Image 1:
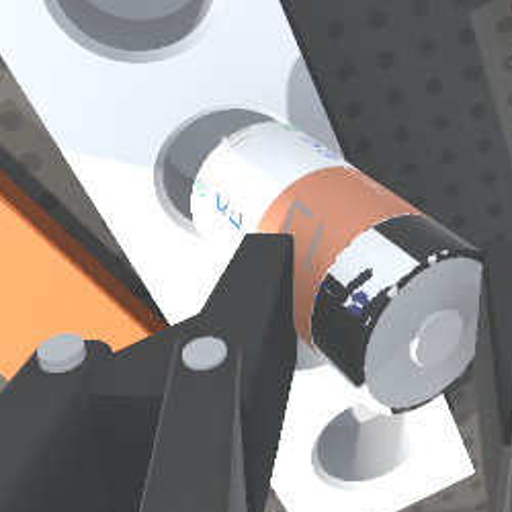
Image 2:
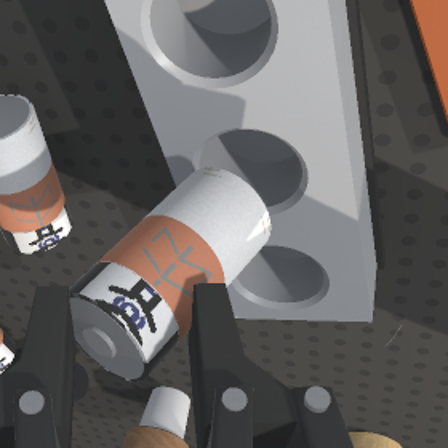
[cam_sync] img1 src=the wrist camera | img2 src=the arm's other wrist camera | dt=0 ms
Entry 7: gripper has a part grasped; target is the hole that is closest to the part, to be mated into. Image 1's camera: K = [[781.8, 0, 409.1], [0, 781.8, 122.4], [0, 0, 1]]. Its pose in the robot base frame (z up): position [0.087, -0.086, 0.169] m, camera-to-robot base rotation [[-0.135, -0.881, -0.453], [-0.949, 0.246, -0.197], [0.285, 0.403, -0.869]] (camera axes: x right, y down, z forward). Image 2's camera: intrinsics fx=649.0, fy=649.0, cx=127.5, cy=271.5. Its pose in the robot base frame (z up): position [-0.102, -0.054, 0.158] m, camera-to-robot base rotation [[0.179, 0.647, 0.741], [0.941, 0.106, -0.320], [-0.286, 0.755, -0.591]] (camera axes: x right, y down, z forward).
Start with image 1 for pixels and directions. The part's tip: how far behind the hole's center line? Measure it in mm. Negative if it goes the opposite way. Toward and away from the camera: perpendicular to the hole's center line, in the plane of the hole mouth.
-2.5
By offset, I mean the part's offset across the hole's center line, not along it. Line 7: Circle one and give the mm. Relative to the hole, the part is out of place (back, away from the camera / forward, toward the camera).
Forward, toward the camera, 2.5 mm
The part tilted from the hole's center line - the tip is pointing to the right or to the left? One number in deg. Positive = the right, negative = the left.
-22
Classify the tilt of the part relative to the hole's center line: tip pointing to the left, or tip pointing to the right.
Left
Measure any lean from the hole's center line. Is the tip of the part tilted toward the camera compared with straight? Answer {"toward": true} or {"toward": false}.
{"toward": true}
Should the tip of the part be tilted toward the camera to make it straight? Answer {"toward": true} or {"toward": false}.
{"toward": false}
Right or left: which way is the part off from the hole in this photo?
It's off to the right.
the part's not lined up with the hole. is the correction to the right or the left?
to the left
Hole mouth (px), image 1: [234, 175]
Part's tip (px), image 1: [257, 187]
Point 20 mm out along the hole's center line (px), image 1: [245, 229]
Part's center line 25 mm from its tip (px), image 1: [333, 250]
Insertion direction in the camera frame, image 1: [-0.29, -0.40, 0.87]
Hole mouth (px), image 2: [248, 175]
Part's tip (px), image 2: [227, 209]
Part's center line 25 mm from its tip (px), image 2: [169, 269]
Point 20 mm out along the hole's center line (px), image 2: [234, 229]
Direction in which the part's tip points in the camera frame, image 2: [0.62, -0.61, 0.48]
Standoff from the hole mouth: 11.0 mm
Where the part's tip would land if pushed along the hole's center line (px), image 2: [235, 180]
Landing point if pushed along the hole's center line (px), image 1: [250, 160]
